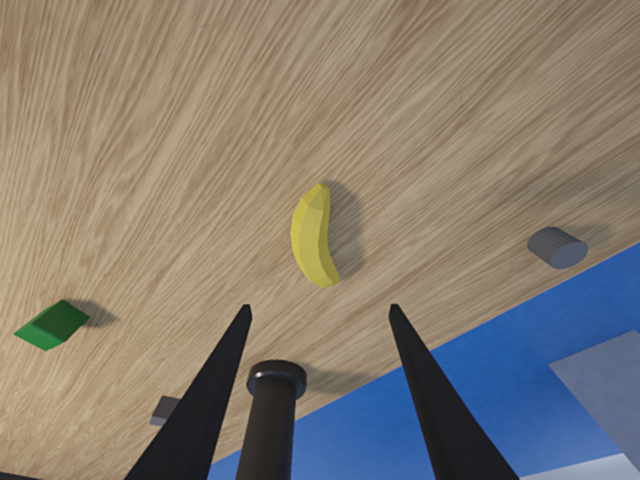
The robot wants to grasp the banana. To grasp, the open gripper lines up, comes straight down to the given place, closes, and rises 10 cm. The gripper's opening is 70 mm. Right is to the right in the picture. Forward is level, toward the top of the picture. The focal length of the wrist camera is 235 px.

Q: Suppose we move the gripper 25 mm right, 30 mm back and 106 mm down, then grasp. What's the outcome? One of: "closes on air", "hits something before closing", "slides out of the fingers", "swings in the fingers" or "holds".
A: hits something before closing
